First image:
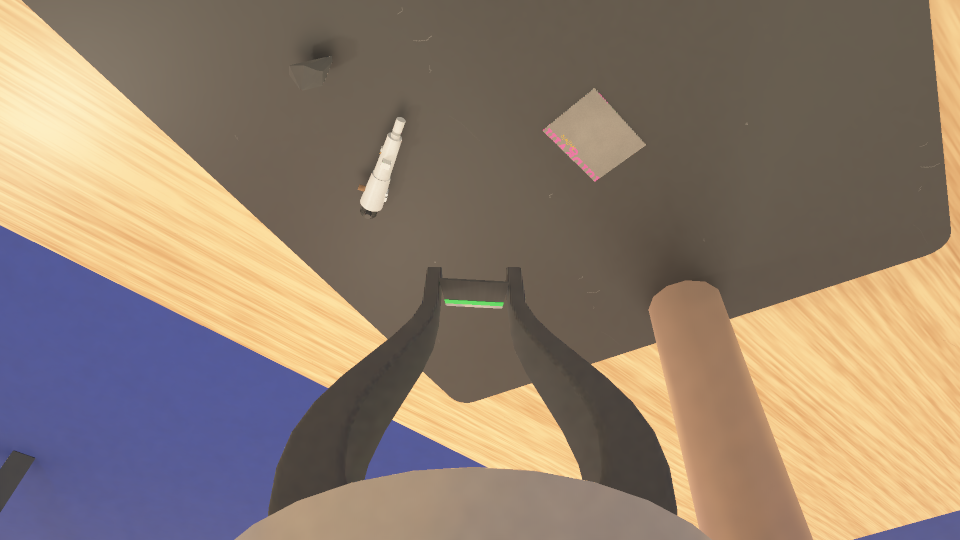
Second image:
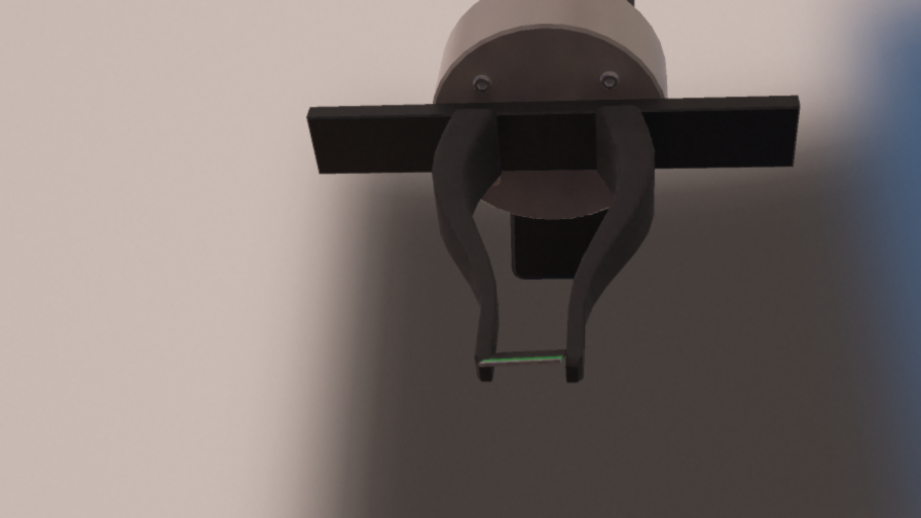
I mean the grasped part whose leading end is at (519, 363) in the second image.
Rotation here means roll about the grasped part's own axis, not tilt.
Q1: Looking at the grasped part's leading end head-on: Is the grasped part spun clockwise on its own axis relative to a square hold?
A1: no

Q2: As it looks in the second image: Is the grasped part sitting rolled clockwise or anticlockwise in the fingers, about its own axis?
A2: anticlockwise

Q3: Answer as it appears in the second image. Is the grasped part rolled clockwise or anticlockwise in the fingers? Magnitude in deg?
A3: 3° anticlockwise
